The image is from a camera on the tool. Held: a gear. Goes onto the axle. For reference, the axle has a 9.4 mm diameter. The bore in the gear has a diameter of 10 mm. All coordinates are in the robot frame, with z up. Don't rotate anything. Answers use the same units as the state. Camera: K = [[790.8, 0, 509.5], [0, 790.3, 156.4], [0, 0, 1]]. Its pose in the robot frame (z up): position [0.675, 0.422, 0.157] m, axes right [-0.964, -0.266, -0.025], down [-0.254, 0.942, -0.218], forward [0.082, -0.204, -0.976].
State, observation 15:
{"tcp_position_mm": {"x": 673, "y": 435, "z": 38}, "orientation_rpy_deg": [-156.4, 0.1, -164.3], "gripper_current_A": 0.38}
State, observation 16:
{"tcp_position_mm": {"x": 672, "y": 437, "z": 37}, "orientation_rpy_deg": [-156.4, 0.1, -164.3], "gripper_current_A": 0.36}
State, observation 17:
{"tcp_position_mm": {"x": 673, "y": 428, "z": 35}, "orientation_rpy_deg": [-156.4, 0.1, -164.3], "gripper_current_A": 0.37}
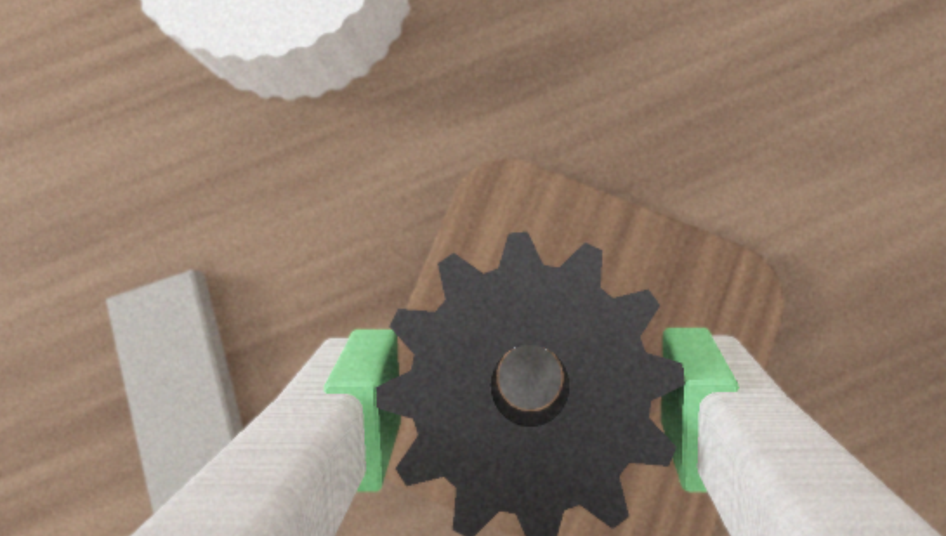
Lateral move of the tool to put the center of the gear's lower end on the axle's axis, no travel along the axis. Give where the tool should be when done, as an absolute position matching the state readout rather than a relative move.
{"x": 673, "y": 428, "z": 35}

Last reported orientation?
[-156.4, 0.1, -164.3]

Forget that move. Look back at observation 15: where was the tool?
{"x": 673, "y": 435, "z": 38}
